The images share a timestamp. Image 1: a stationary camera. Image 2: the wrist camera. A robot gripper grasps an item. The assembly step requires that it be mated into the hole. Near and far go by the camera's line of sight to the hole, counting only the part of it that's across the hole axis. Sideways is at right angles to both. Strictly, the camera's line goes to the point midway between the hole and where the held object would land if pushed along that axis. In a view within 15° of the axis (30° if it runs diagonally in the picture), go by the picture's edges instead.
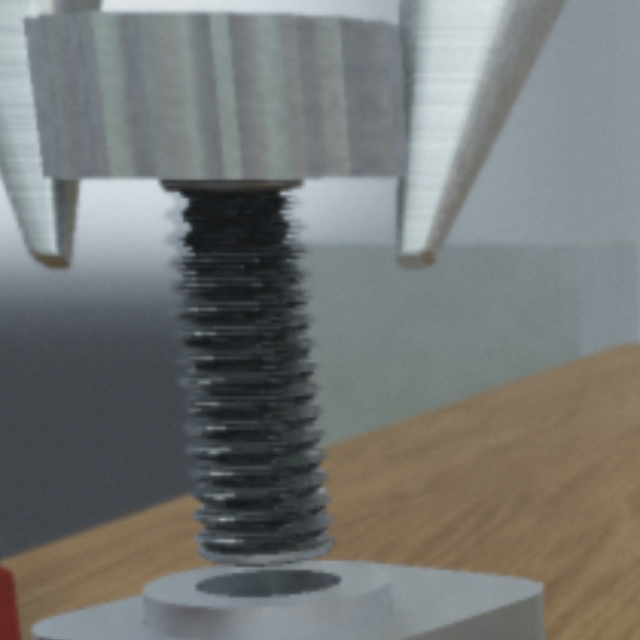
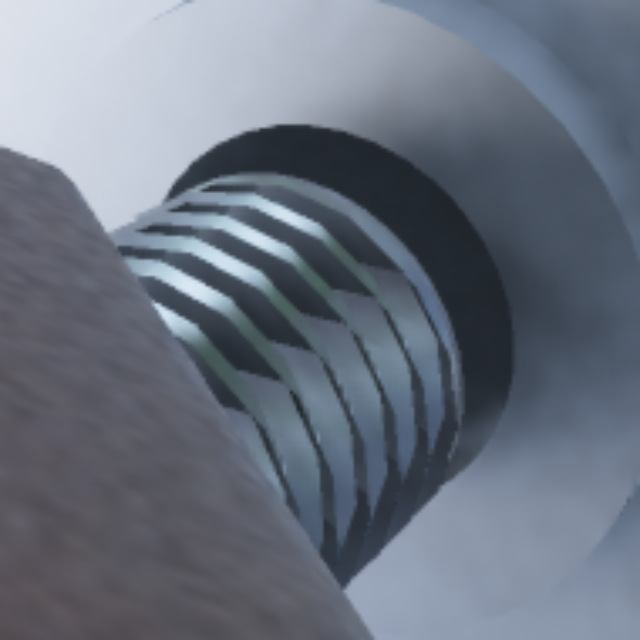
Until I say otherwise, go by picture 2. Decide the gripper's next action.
Swing the item's tail end 2.6° down in the image, pivoting on its leading end. Then slide it straight in.
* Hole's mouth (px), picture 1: (268, 582)
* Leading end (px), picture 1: (267, 552)
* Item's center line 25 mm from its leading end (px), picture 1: (246, 334)
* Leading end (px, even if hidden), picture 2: (289, 355)
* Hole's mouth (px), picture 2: (322, 318)
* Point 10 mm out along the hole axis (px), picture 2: (213, 418)
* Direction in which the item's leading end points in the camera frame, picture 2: [0.48, -0.20, 0.85]
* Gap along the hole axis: 4 mm
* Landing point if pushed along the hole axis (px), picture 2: (325, 321)
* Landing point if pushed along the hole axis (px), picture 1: (269, 582)
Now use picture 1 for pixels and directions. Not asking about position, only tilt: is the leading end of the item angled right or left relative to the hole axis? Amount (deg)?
0.9° right
